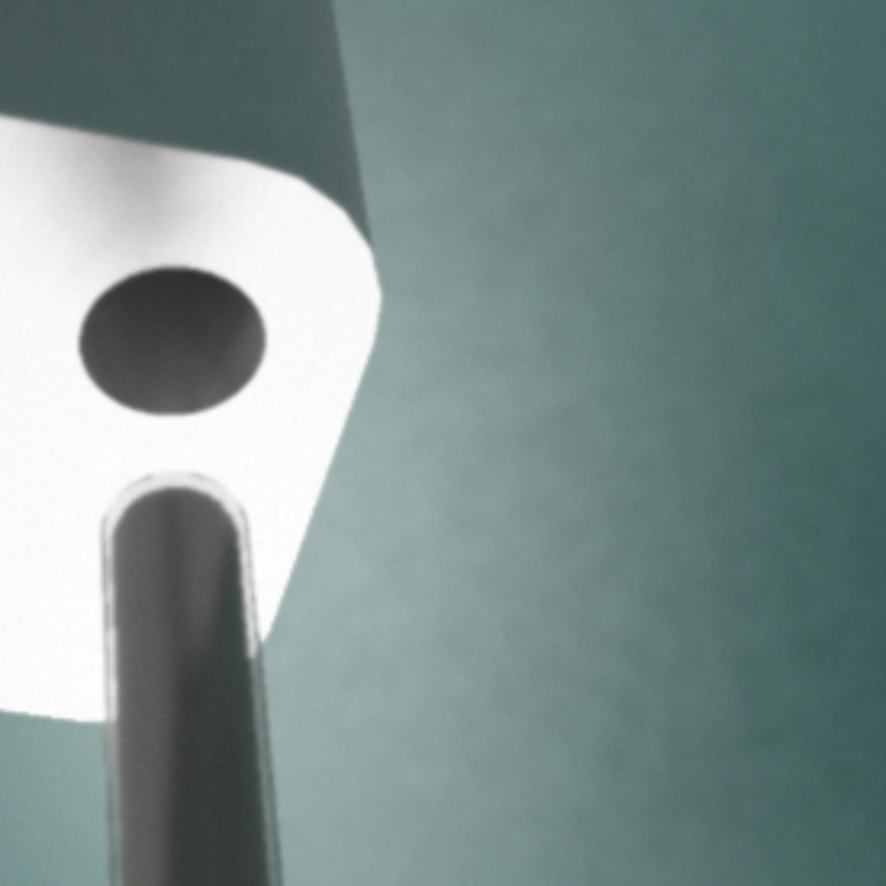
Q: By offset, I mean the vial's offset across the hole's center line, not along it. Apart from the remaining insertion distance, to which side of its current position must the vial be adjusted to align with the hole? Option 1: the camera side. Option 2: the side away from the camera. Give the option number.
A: 1
